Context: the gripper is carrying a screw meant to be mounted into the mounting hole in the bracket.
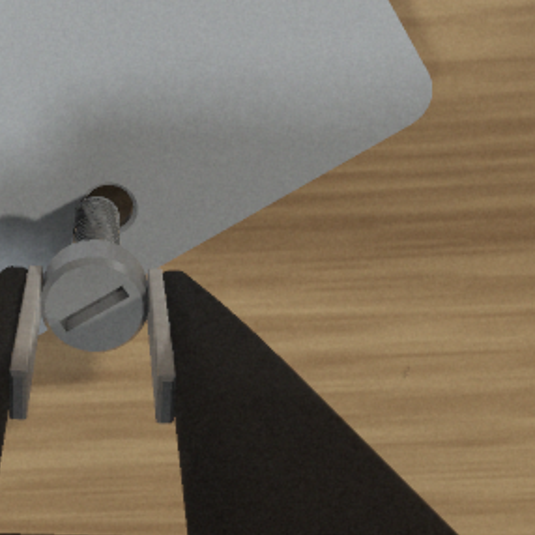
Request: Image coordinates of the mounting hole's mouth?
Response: (108, 209)
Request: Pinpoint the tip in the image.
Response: (96, 216)
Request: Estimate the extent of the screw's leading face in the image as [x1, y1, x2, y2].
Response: [75, 195, 118, 235]
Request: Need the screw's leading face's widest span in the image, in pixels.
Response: 44 px
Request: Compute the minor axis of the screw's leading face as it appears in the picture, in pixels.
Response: 40 px
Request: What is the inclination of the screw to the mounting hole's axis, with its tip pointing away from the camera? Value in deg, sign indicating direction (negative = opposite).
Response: 0
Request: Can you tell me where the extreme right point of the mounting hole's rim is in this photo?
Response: (133, 209)
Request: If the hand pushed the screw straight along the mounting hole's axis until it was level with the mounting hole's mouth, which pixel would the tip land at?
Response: (97, 211)
